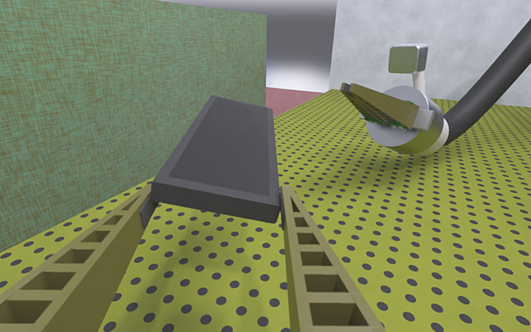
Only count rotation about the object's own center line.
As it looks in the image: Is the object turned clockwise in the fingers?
yes

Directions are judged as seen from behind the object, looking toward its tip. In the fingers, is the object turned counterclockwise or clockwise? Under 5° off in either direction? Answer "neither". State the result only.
clockwise

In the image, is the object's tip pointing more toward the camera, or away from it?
away

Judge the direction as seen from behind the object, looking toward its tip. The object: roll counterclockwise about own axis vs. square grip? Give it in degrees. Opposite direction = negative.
-12
